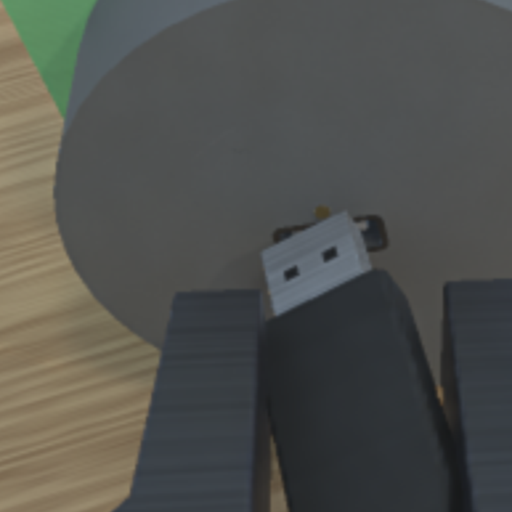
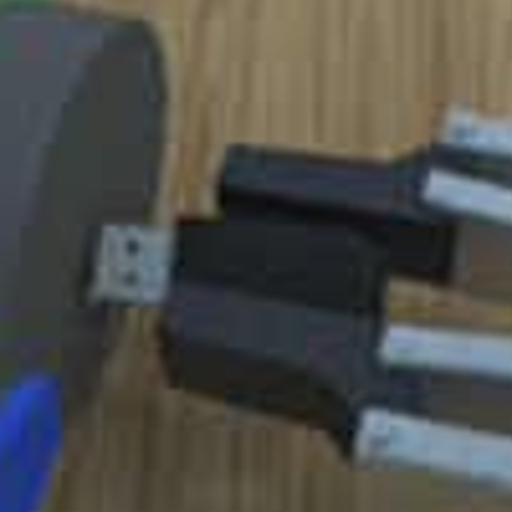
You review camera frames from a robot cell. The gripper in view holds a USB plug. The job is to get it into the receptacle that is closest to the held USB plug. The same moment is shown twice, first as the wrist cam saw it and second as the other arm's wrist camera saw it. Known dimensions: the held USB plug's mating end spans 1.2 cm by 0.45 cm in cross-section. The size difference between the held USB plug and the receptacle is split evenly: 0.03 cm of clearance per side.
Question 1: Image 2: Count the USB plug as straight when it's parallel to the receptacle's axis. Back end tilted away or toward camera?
away
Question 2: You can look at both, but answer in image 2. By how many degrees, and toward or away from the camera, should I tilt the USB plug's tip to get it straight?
6 degrees, away from the camera.
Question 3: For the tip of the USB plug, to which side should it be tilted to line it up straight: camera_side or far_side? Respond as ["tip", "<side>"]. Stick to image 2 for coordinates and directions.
["tip", "far_side"]
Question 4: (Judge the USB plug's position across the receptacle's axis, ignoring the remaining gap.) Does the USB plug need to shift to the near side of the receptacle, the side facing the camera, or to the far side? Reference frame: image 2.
far
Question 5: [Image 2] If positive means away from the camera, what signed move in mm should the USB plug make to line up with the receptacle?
+4.1 mm
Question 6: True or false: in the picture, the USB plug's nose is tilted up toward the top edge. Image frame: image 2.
False
